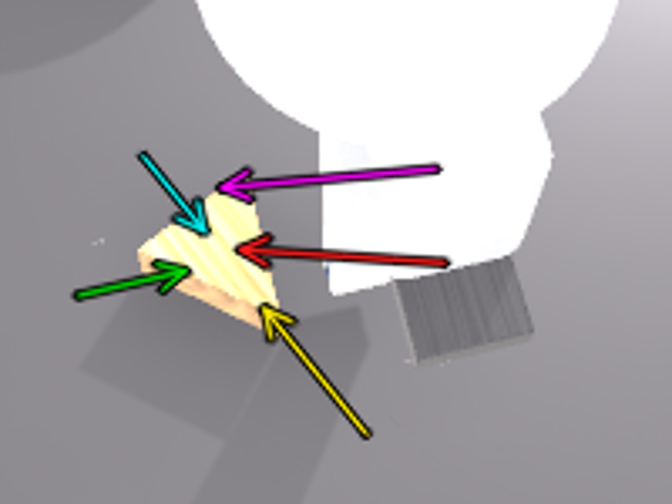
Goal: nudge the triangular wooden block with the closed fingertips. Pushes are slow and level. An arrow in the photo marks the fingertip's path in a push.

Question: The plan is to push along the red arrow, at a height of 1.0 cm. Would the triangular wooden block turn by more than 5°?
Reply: No
